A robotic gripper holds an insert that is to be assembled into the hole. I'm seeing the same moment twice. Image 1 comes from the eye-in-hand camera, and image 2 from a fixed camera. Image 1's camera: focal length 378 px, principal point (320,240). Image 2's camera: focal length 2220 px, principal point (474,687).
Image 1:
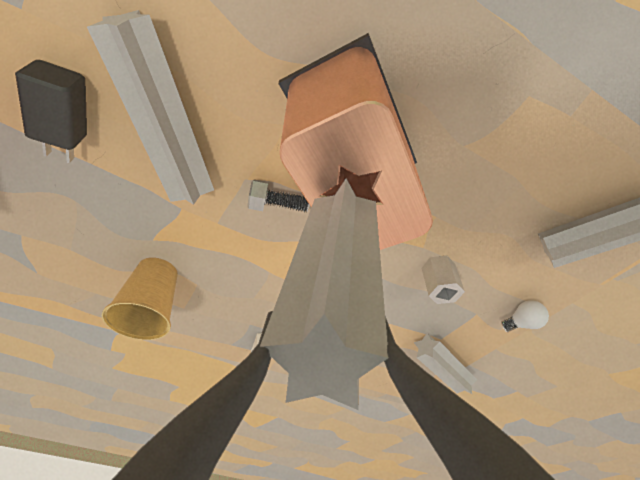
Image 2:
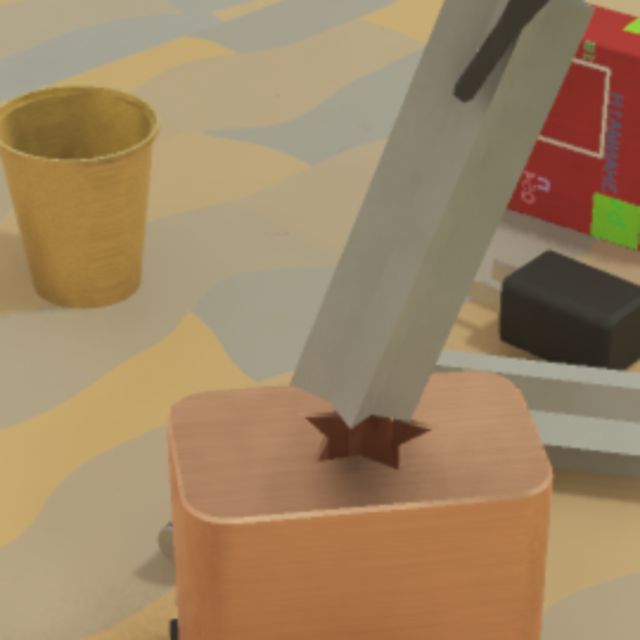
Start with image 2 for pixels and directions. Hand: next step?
Tilt the insert's back end 19.5° left, pivoting on its leading end. Roll it 26.7° counterclockwise, as seen from its back end. Shift the insert 4 mm right and 6 mm to the near side. Then guide it straight in.
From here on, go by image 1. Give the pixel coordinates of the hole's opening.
(353,191)
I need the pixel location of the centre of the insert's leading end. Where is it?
(344,209)
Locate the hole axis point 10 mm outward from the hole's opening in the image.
(355,205)
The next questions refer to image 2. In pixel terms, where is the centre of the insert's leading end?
(350,391)
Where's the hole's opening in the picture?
(365,432)
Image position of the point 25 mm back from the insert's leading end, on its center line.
(389,298)
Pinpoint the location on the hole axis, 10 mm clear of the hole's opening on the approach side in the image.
(366,393)
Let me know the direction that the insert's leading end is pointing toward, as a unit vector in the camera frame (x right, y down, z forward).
[-0.37, 0.72, 0.58]
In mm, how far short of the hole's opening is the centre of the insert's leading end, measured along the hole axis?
7 mm
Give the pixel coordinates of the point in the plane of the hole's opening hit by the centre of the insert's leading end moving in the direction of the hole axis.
(349,417)
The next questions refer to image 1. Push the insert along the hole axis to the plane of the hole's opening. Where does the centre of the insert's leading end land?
(344,200)
